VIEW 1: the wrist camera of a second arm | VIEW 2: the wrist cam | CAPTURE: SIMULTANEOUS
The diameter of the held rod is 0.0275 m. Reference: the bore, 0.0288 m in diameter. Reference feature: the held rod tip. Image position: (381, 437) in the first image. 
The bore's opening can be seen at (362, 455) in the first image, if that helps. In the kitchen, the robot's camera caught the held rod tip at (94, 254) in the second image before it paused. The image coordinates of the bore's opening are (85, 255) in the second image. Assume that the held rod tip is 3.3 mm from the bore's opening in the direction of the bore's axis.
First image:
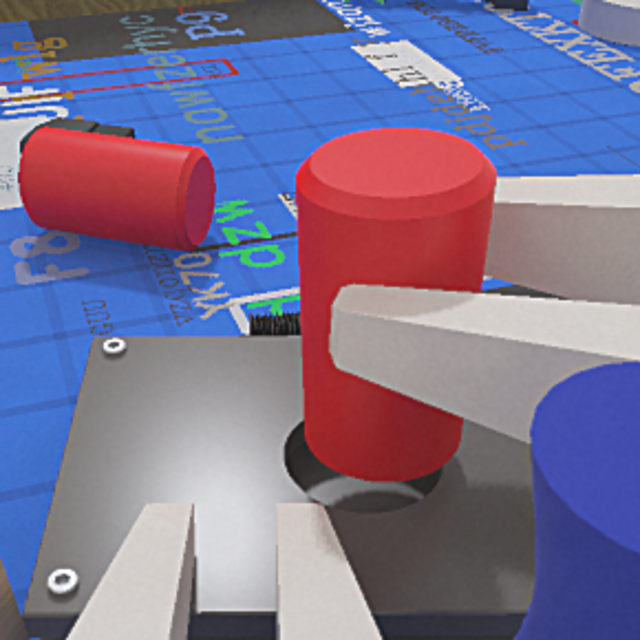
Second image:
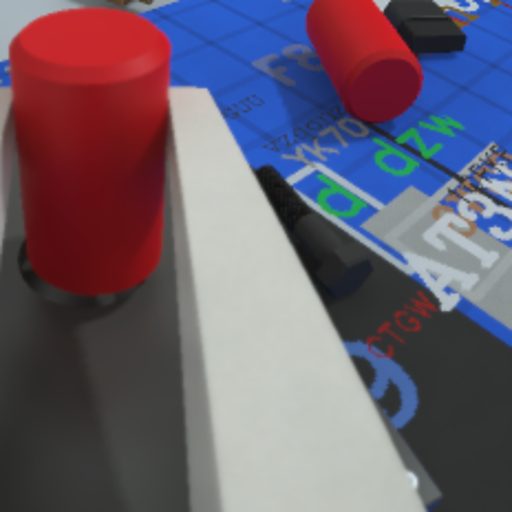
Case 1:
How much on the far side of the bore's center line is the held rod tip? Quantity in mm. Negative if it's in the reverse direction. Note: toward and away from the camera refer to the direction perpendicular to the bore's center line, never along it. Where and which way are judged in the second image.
-2.8
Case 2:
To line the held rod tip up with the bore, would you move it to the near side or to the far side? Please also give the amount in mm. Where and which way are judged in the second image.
2.8 mm to the far side
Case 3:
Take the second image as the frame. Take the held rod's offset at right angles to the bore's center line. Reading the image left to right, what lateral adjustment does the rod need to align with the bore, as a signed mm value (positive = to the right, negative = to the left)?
-1.9 mm
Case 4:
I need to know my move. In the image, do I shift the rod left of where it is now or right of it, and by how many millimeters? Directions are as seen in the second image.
Left of it, 1.9 mm
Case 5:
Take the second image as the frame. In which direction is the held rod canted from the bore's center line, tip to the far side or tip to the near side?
Near side
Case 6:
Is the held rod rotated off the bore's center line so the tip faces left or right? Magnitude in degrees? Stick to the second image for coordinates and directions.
0°
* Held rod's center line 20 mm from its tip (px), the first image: (386, 342)
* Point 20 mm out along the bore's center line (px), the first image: (372, 364)
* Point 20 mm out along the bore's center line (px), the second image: (82, 185)
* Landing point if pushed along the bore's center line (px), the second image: (94, 265)
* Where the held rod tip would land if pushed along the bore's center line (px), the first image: (379, 451)
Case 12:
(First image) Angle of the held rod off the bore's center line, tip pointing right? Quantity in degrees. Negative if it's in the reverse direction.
4
